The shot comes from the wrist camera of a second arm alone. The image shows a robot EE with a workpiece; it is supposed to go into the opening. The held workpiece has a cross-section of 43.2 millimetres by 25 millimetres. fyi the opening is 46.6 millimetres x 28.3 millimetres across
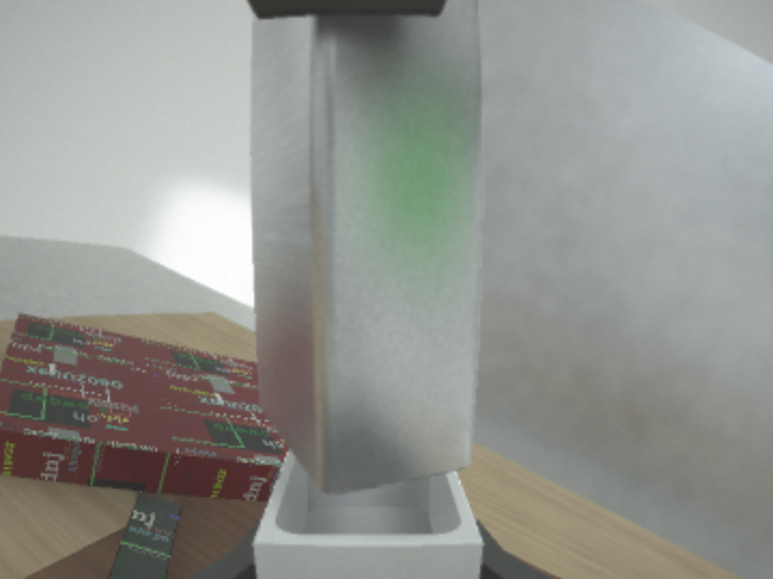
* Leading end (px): x=351, y=432
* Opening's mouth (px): x=368, y=470
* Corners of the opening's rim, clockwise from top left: x=305, y=428, x=430, y=428, x=465, y=533, x=270, y=533
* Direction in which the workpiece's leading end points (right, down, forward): [0.00, 0.95, 0.31]
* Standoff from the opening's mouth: 7.3 mm
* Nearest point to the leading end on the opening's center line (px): x=368, y=432
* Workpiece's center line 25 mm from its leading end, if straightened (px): x=349, y=292
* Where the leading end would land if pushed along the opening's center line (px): x=351, y=470
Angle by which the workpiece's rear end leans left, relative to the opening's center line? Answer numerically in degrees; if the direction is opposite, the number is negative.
0
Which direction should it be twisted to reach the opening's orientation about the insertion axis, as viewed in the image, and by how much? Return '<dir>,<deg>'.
clockwise,23
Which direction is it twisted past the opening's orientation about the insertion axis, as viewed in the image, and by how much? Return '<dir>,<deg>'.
counterclockwise,23
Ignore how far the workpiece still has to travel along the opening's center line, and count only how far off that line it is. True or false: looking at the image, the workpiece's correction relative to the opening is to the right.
True
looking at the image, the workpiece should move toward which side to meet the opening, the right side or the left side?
the right side
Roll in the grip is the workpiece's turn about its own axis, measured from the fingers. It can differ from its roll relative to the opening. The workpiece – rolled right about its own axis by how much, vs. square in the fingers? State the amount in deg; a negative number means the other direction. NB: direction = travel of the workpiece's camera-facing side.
+23
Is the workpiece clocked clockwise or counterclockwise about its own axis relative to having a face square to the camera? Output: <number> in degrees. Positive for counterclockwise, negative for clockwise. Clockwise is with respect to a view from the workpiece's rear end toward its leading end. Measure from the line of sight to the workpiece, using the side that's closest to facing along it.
+21
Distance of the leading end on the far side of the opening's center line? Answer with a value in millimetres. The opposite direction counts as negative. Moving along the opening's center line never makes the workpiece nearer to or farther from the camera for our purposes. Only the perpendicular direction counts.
-0.1
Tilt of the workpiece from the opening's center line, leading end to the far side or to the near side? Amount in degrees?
2° to the far side
